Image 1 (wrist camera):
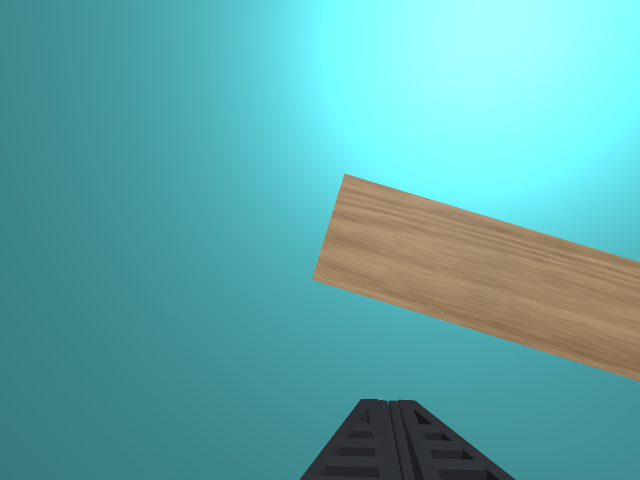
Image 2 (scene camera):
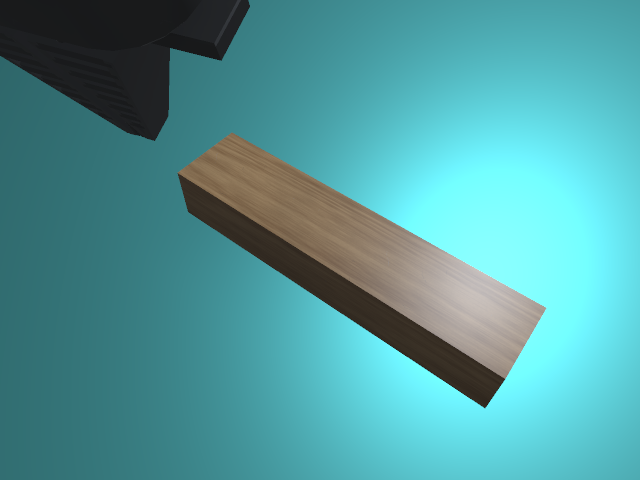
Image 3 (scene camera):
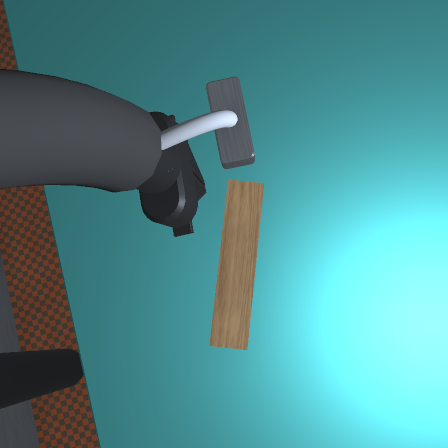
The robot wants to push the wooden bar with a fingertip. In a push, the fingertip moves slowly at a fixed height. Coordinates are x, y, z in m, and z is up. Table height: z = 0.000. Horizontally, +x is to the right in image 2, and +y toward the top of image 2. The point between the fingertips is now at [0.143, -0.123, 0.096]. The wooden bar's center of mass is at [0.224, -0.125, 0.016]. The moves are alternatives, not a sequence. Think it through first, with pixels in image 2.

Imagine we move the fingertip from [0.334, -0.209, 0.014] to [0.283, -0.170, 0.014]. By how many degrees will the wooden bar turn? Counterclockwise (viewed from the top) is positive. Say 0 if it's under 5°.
Center of mass: [342, 253]
Path: [611, 418] to [472, 334]
The line of the push goes through the center of mass.
That leaves almost no lever to turn it.
Answer: 0

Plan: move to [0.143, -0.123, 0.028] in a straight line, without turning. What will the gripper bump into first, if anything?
Path of the gripper's tip: [147, 124] to [180, 233]
Height above the table: 0.096 m to 0.028 m
Nothing is in the way.
Answer: Nothing

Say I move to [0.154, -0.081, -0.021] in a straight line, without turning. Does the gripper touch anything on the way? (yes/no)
Path of the gripper's tip: [147, 124] to [223, 231]
Height above the table: 0.096 m to -0.021 m
After 0.070 m, a finger hits the wooden bar at [211, 194].
Answer: yes

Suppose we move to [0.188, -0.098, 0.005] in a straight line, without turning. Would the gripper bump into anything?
Path of the gripper's tip: [147, 124] to [276, 226]
Height above the table: 0.096 m to 0.005 m
After 0.072 m, a finger hits the wooden bar at [244, 213].
Answer: Yes
